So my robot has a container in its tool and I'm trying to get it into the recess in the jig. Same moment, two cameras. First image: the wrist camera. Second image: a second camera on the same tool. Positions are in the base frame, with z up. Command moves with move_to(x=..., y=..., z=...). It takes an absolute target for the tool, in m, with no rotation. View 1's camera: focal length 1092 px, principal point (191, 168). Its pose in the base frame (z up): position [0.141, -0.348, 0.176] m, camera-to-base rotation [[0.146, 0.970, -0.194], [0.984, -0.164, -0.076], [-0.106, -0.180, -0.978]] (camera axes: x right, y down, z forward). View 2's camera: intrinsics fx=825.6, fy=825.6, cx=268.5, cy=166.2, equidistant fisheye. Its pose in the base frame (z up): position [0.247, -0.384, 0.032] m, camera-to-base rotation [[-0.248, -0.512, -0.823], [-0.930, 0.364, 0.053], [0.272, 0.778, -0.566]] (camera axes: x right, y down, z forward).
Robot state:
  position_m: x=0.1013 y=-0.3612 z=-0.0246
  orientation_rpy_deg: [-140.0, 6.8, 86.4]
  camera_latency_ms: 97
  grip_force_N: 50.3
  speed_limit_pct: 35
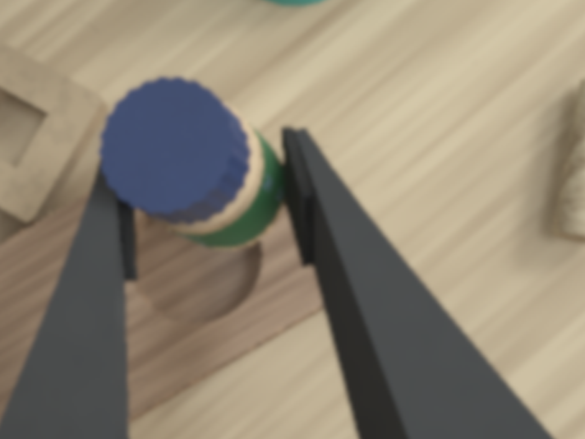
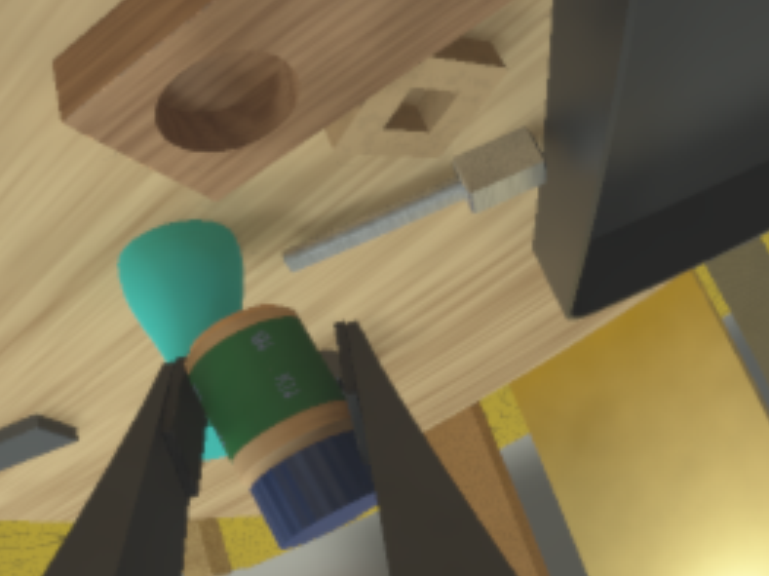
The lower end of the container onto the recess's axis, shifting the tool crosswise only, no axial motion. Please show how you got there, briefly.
Now at x=0.1013 y=-0.3612 z=-0.0246
Move by x=0.0055 y=-0.0128 z=0.0000
x: 0.1013 + 0.0055 = 0.1068
y: -0.3612 - 0.0128 = -0.3740
z: -0.0246 + 0.0000 = -0.0246
Answer: move_to(x=0.1068, y=-0.3740, z=-0.0246)
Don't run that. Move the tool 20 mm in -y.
move_to(x=0.1013, y=-0.3812, z=-0.0246)
